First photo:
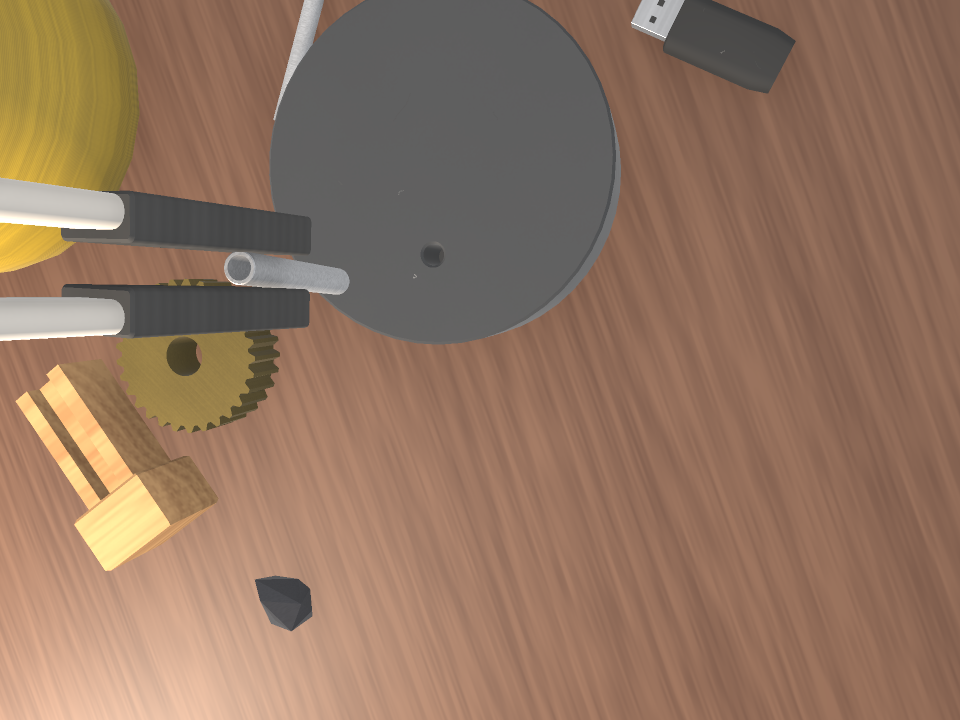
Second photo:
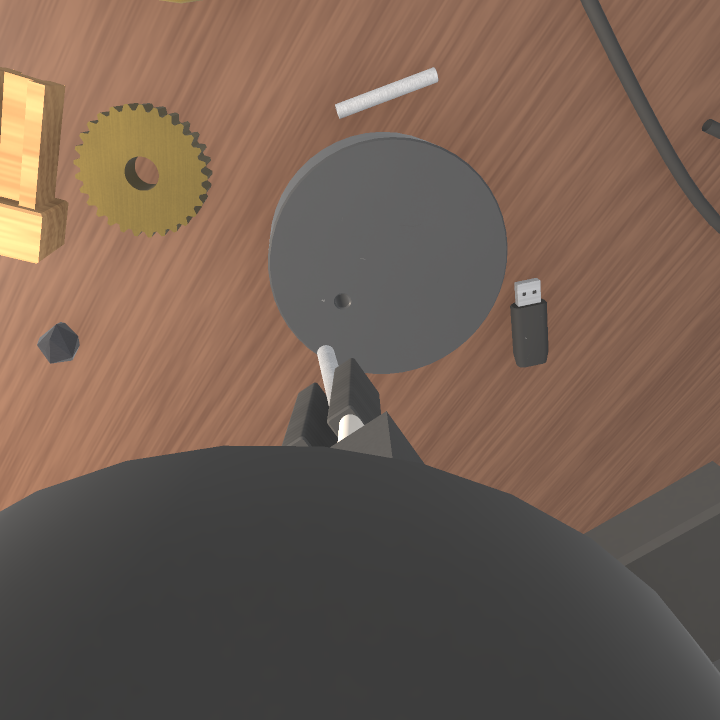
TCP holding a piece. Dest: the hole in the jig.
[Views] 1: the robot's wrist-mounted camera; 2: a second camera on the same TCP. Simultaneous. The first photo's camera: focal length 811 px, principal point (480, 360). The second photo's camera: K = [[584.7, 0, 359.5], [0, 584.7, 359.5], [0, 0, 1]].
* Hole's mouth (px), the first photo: (433, 254)
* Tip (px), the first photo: (337, 281)
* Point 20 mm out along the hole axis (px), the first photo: (413, 251)
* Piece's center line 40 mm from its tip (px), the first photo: (253, 269)
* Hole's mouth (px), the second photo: (342, 301)
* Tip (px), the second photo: (325, 353)
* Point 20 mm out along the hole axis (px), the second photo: (346, 317)
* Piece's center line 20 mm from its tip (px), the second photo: (331, 376)
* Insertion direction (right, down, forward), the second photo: [-0.11, -0.42, 0.90]
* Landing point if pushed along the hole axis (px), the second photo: (317, 300)
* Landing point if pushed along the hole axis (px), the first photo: (410, 282)
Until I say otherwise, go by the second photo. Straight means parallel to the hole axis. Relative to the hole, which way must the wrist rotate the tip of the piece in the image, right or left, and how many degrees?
Right, 2 degrees
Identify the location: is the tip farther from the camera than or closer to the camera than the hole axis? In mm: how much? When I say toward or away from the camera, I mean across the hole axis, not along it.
Closer, 2.7 mm
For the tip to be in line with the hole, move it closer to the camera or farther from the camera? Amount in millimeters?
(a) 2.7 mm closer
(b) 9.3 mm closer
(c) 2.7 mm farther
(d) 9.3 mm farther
c
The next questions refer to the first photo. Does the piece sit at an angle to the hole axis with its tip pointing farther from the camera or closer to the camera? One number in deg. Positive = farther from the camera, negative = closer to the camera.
0
